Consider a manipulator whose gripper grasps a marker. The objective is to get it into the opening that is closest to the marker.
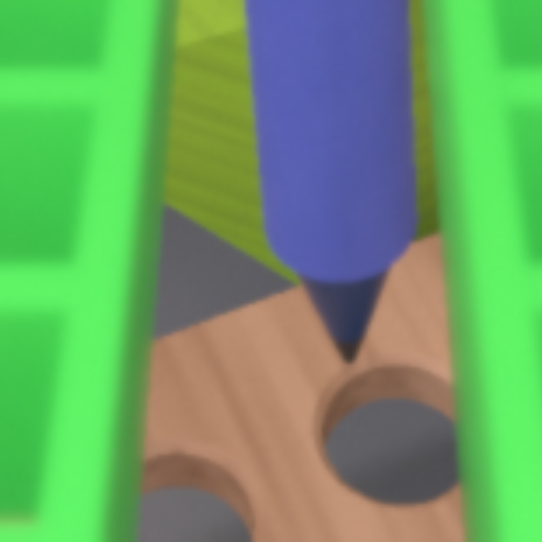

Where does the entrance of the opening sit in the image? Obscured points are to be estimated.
(400, 426)

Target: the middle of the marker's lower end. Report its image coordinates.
(349, 357)

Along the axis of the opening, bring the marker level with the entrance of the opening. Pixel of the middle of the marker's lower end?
(348, 428)

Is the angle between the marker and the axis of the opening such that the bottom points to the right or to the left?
right

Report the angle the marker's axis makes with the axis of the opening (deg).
3°
